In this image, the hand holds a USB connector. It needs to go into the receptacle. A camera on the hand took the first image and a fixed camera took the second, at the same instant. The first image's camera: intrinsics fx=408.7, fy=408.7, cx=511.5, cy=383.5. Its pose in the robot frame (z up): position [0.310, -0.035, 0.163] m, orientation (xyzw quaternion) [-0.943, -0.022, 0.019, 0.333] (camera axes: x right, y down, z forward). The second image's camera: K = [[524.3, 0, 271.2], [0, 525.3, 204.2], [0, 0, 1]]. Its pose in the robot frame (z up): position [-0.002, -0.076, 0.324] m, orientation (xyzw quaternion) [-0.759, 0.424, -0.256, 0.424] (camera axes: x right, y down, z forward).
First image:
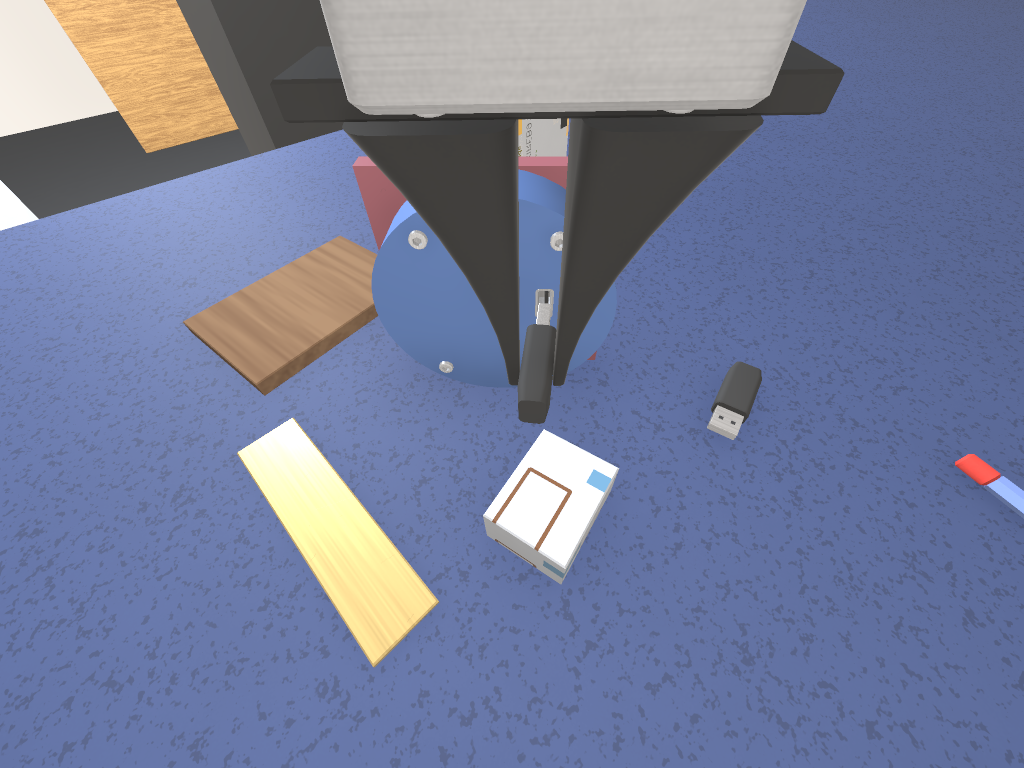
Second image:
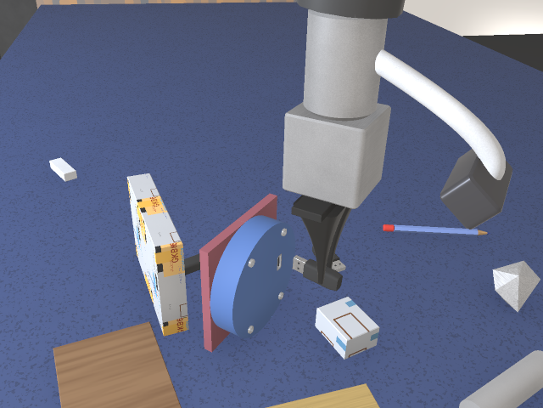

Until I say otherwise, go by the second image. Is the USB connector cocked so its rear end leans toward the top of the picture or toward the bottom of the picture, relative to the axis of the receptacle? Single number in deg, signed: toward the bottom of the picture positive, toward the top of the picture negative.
4.5
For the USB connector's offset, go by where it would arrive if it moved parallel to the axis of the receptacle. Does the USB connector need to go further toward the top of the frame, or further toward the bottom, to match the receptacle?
Further toward the bottom
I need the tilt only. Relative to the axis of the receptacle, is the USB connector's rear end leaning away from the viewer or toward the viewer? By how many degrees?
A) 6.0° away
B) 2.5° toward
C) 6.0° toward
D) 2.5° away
B
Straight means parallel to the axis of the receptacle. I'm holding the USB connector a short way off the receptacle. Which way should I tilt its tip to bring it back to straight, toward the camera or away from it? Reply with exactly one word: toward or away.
toward
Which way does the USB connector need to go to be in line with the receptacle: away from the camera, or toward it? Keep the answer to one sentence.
It needs to go away from the camera.
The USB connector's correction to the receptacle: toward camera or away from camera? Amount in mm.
Away from camera, 4.1 mm.
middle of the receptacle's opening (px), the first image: (544,303)
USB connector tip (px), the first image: (544,315)
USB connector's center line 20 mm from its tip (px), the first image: (539,356)
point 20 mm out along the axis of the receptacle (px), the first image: (544,338)
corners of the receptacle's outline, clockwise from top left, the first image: (538,290), (551,291), (549,315), (537,315)
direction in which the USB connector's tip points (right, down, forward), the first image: [0.14, -0.79, 0.59]
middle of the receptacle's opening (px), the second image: (279,262)
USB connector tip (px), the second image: (294,261)
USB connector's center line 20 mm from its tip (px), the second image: (314,271)
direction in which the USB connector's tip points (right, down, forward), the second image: [-0.81, -0.34, 0.47]
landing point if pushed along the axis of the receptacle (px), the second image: (279,256)
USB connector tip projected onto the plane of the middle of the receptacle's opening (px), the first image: (544,291)
